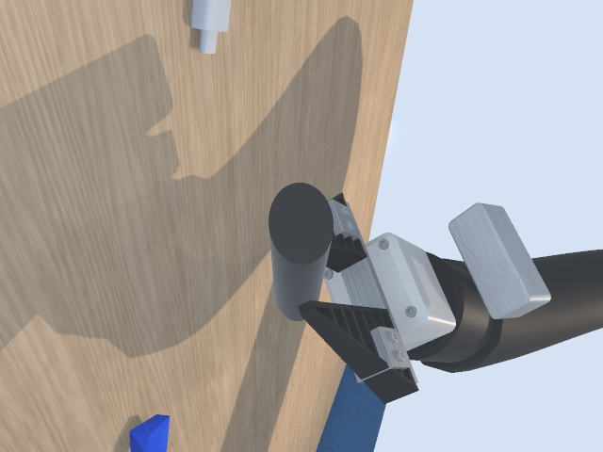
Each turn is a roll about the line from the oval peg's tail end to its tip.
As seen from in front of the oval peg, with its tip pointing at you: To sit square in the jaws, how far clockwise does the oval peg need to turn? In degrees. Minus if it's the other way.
-13.3

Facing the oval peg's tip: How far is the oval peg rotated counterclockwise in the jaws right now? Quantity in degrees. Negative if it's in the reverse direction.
-13.3

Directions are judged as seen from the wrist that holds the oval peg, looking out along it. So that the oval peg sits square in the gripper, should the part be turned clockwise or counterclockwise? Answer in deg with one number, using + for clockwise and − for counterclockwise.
13.3
